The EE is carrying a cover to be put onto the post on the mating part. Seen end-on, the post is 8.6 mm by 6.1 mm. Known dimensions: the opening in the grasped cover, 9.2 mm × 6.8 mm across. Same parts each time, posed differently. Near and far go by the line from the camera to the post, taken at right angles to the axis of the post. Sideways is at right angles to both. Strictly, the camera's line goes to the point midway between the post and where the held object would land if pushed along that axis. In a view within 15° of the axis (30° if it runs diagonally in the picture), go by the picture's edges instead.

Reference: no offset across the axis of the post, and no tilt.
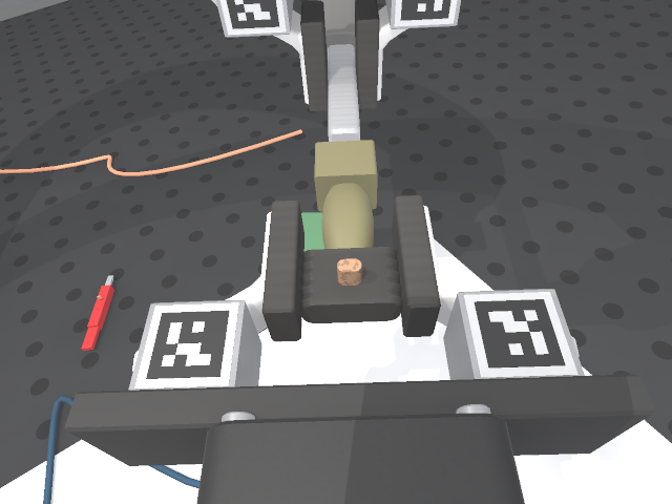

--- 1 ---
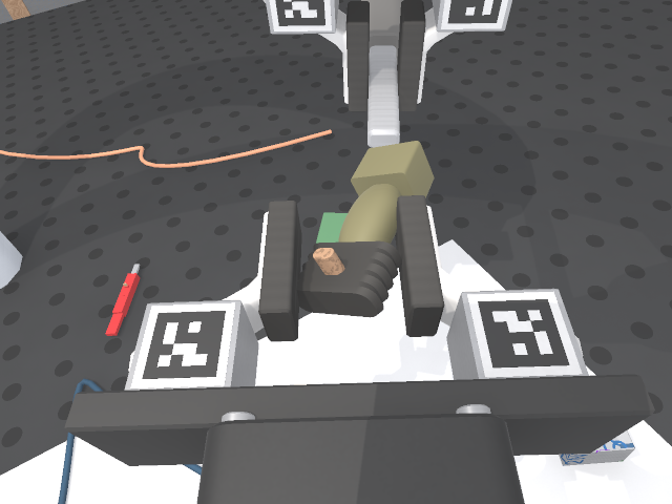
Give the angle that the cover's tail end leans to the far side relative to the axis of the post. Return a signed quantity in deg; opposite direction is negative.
-3.1

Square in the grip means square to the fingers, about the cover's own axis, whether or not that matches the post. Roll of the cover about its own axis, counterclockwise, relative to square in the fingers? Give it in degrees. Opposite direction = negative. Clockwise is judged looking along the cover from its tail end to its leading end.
25.0

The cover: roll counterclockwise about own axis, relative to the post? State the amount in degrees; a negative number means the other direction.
25.5

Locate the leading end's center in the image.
(401, 163)

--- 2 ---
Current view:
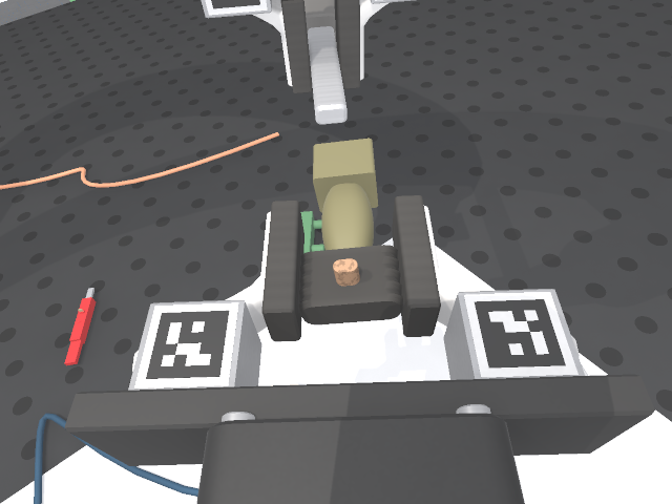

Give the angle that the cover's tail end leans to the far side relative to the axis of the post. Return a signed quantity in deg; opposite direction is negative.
0.4

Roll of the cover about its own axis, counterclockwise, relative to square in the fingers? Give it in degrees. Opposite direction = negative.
5.0

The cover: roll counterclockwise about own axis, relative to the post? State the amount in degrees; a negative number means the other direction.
5.0

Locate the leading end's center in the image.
(345, 158)

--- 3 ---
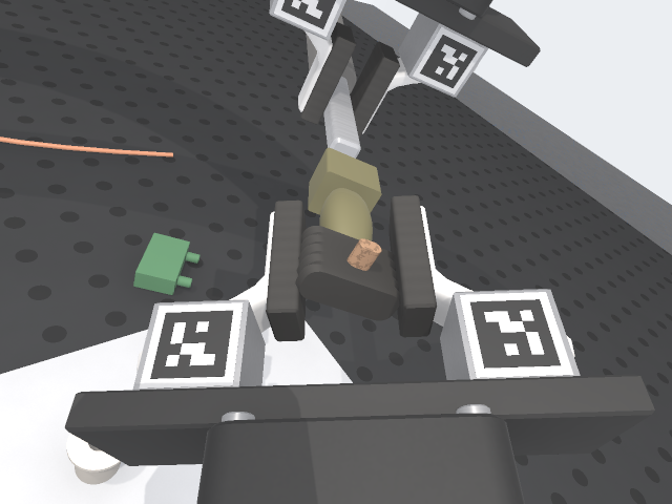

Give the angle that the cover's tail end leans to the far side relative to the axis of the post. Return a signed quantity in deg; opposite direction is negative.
-6.7

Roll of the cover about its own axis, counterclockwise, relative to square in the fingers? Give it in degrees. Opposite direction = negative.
-28.3

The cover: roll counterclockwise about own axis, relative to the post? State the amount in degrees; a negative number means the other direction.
-0.7

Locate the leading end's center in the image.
(342, 175)

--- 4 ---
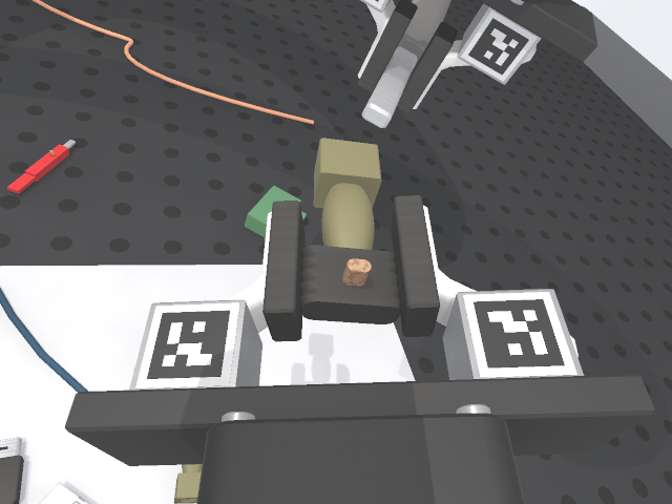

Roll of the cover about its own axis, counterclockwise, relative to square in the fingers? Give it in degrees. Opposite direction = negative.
-12.2

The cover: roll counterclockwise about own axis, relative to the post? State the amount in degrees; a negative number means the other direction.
12.0

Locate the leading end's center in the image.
(345, 158)

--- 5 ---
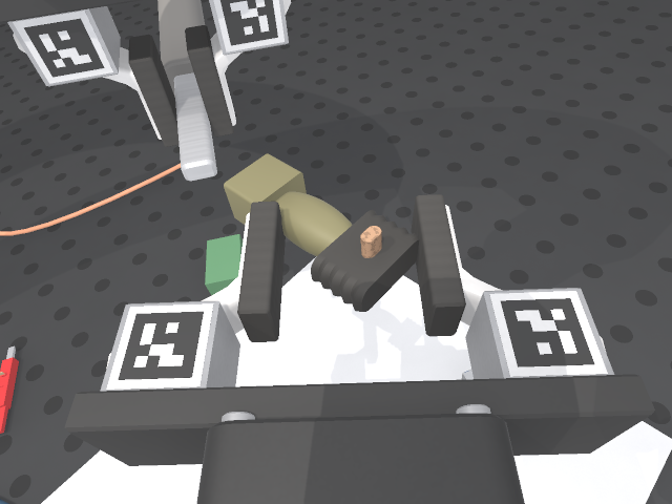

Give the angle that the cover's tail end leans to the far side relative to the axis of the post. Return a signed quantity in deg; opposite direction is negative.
-8.8

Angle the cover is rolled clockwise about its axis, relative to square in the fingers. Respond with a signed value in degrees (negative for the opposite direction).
-3.0

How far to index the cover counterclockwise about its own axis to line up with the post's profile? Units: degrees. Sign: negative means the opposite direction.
0.0

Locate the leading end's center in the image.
(251, 186)
